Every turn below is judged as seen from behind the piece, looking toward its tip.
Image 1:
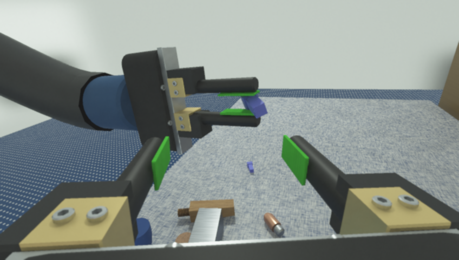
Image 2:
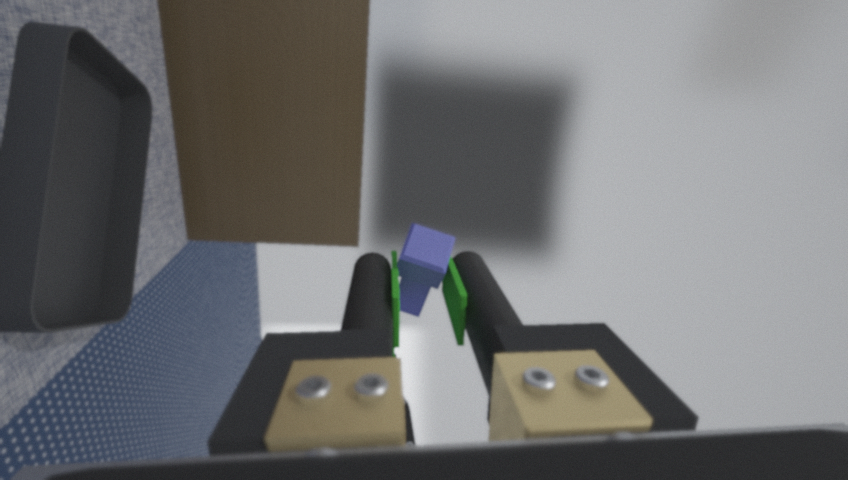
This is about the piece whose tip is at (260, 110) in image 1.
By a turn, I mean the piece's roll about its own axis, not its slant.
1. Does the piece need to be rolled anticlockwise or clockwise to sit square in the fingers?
Anticlockwise
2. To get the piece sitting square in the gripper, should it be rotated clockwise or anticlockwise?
Anticlockwise
